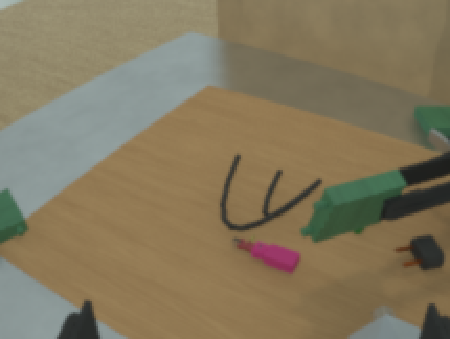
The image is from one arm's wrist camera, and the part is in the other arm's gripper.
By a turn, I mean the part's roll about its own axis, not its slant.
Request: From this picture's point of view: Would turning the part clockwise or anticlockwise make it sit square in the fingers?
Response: Anticlockwise
